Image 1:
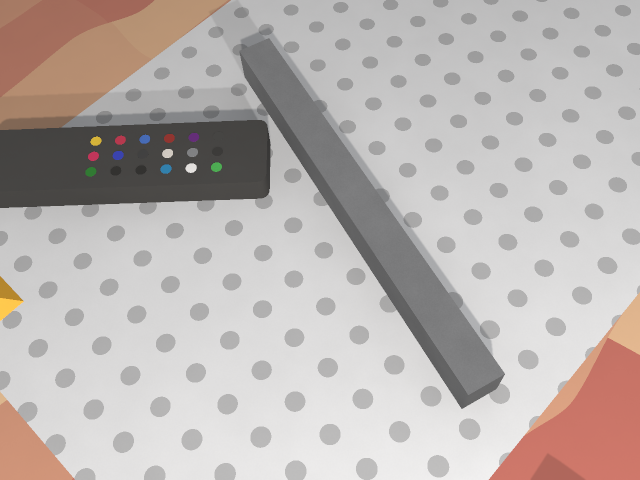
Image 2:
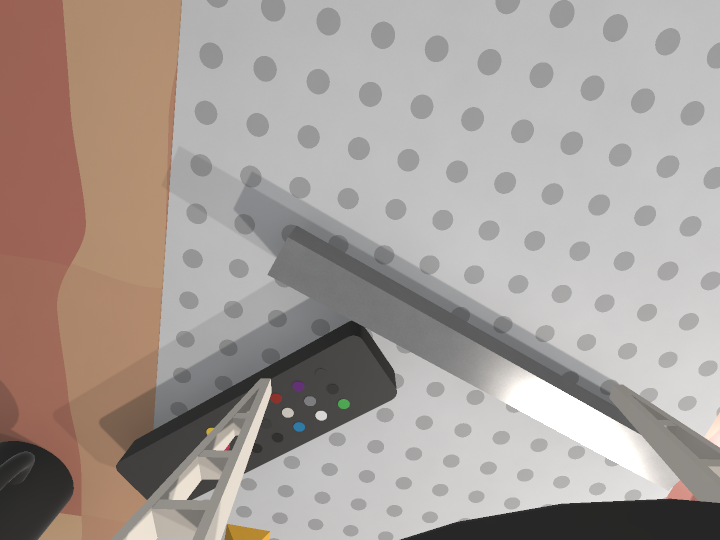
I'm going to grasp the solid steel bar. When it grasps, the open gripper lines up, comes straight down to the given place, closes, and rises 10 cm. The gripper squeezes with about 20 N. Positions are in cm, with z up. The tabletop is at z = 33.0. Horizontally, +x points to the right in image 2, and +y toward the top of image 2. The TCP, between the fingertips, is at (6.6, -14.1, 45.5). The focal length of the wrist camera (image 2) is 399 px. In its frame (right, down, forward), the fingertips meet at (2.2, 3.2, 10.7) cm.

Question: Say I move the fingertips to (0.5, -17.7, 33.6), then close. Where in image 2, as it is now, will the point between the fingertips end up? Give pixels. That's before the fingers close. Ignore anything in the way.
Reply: (294, 315)

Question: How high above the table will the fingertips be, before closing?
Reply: 0.6 cm

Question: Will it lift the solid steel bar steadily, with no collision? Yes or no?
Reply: No
